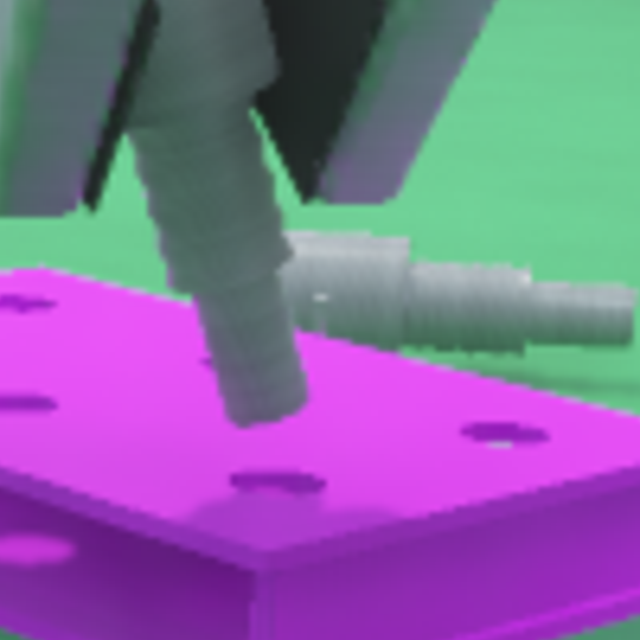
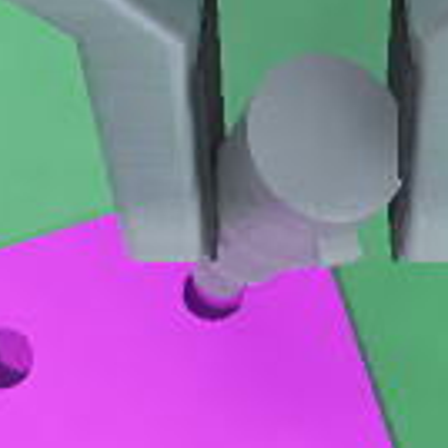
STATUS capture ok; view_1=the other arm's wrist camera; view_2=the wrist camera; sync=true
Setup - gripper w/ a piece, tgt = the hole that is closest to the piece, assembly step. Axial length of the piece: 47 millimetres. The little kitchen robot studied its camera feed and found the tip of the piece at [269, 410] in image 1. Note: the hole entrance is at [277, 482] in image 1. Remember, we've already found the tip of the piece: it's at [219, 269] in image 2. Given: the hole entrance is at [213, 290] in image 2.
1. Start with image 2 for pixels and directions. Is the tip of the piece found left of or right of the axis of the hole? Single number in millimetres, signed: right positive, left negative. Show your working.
Tip at [219, 269], hole at [213, 290]
Gap along the axis ≈ 7.1 mm
Pushed straight in, it lands at [223, 286]
Its miss has a component of 10.3 px right
Scale that way ≈ 6.81 px/mm
Offset = 10.3 / 6.81 = 1.5 mm
Answer: 1.5

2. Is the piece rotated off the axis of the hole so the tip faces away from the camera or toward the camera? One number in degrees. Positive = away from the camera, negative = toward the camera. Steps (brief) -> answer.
Tip at [219, 269]
30 mm back along its center line: [281, 195]
If it were straight, that would be at [200, 178]
The difference has a component of 28.1 px toward the camera
At about 8.32 px/mm, that's 28.1 / 8.32 = 3.4 mm
Its top leans asin(3.4 / 30) = 7° that way, so its tip points away from the camera
Answer: 7

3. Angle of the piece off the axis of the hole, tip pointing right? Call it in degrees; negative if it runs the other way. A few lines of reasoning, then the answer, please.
Tip at [219, 269]
30 mm back along its center line: [281, 195]
If it were straight, that would be at [200, 178]
The difference has a component of 75.9 px right
At about 8.66 px/mm, that's 75.9 / 8.66 = 8.8 mm
Its top leans asin(8.8 / 30) = 17° that way, so its tip points left
Answer: -17

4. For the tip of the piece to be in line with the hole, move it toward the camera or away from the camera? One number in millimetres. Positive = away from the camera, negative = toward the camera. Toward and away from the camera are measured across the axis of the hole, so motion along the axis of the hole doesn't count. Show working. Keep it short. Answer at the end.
Image 2: tip at [219, 269], hole at [213, 290]
Image 1: tip at [269, 410], hole at [277, 482]
Let g be the gap along the axis, d the offset away from image 2's camera, and s the offset to the right in image 2
s ≈ 1.5 mm
In image 2 it looks 2.5 mm out along the axis: 0.33 g + 0.94 d - 0.01 s = 2.5
In image 1 it looks 6.6 mm out along the axis: 0.97 g - 0.2 d - 0.16 s = 6.6
Solving: g = 7.1 mm, d = 0.2 mm
Answer: -0.2
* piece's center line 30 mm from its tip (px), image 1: [183, 95]
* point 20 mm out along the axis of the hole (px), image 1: [287, 268]
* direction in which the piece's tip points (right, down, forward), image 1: [0.26, 0.86, 0.43]
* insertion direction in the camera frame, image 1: [-0.04, 0.93, 0.36]
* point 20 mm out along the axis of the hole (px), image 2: [201, 238]
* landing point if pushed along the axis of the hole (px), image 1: [265, 484]

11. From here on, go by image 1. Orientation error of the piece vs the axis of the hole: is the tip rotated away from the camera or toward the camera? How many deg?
away, 6°

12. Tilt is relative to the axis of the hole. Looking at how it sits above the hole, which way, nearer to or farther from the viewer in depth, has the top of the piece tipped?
Toward the viewer
